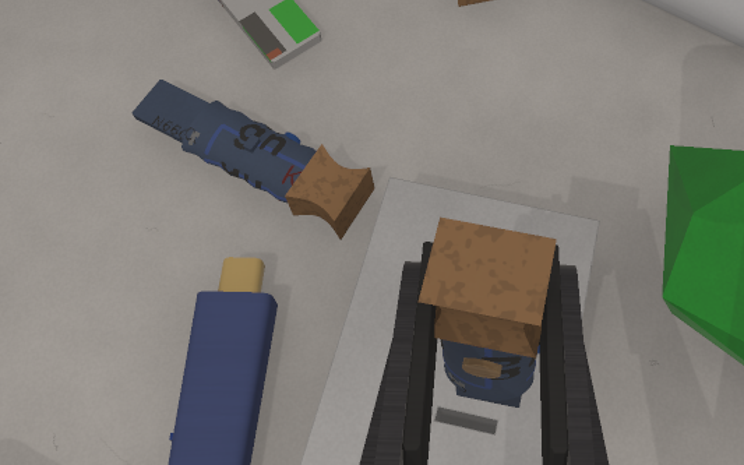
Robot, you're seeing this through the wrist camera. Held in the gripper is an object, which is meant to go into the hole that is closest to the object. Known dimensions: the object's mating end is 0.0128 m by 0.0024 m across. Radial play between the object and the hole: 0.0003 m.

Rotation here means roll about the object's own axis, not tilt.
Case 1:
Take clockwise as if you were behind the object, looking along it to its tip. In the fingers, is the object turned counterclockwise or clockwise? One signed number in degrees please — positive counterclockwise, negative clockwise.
-10
